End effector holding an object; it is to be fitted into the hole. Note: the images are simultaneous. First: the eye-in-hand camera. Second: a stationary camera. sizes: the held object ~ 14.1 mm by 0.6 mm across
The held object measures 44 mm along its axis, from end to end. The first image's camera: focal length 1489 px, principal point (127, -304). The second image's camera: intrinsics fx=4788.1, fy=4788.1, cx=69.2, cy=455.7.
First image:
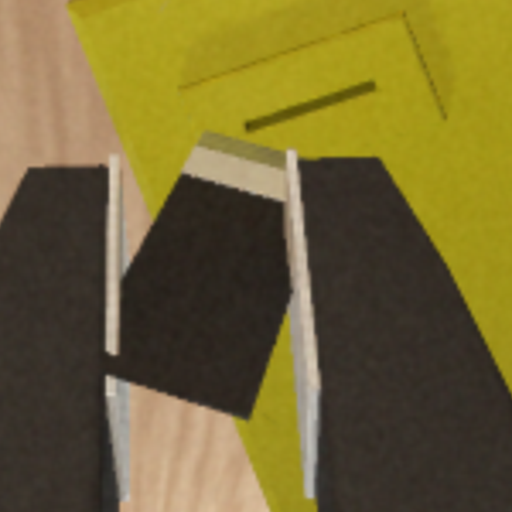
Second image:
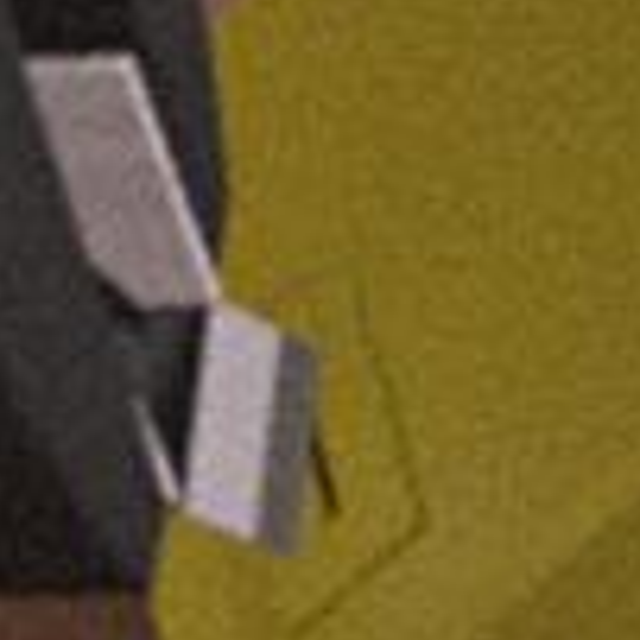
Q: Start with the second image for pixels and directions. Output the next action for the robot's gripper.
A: Tilt the object's rear end 4° up in the image and 7° farther from the camera, pivoting on its tip. Twist it 32° counterclockwise, as seen from its rear end. Shift the object 1.1 mm up in the image and 5.4 mm farther from the camera. Then push it straight in.

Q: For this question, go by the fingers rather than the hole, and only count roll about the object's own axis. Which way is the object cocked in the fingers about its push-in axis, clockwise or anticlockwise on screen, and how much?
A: clockwise, 12°
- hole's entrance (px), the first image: (310, 107)
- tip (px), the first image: (268, 150)
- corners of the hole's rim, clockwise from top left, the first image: (243, 123), (373, 80), (377, 90), (247, 134)
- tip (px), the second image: (306, 454)
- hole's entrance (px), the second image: (310, 437)
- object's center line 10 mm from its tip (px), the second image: (196, 405)
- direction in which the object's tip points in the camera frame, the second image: [0.72, 0.31, 0.62]
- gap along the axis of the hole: 3.3 mm
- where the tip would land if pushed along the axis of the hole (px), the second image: (343, 475)
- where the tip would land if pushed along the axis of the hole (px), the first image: (270, 138)

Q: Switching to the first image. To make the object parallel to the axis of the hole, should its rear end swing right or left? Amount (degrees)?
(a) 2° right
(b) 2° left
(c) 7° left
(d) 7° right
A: d

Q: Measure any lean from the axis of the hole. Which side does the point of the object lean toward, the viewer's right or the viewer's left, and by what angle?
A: The viewer's right, 7°
